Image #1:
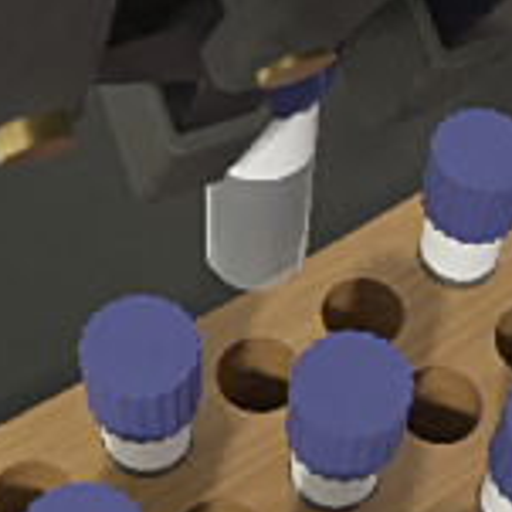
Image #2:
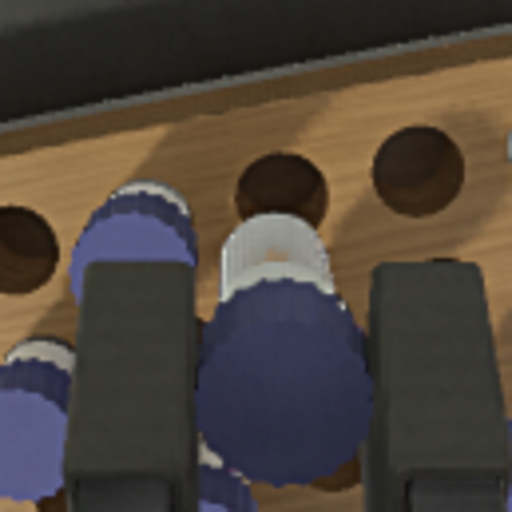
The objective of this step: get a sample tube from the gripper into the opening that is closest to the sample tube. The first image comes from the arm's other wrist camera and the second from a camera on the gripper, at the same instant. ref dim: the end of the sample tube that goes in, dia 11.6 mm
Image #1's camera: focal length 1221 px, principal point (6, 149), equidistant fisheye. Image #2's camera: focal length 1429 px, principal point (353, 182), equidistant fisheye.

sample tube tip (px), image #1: (256, 253)
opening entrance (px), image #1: (259, 374)
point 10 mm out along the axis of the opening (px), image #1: (261, 337)
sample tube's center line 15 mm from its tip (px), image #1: (258, 173)
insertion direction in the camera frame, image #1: [0.14, 0.64, 0.75]
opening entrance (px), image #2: (282, 198)
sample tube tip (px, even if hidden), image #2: (274, 263)
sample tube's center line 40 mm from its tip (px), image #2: (283, 390)
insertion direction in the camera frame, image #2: [-0.07, -0.20, 0.98]
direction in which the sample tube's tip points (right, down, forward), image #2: [-0.07, -0.20, 0.98]
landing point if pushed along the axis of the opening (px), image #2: (269, 201)
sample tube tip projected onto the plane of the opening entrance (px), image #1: (250, 380)

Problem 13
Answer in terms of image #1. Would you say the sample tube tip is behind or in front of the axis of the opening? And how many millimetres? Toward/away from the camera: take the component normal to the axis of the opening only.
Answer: in front, 1.1 mm

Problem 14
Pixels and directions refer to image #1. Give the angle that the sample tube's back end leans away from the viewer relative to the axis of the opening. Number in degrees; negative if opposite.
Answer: 0.0
